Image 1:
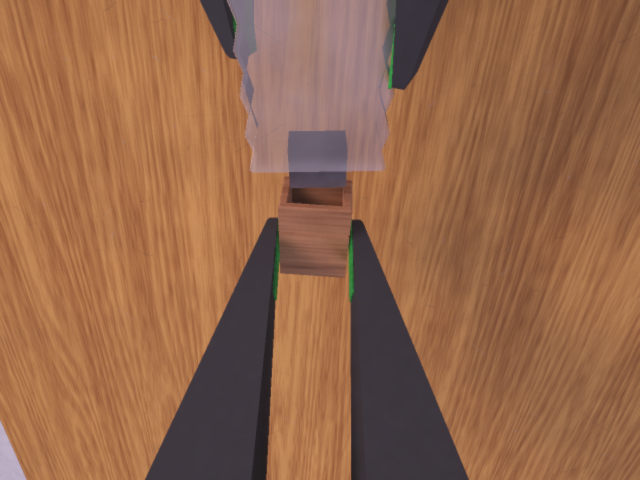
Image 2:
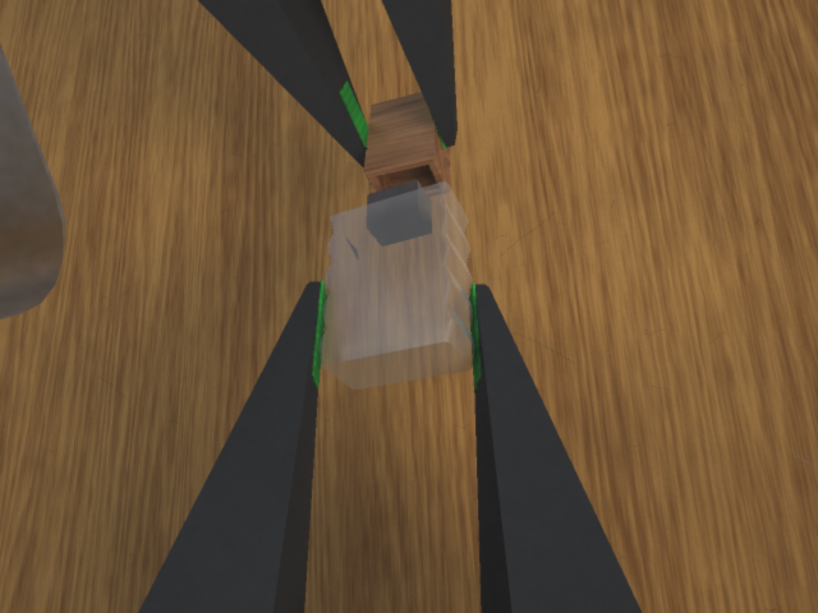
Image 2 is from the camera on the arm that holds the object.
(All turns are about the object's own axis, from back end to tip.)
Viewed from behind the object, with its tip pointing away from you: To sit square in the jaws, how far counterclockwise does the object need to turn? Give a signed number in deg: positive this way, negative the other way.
-25.8
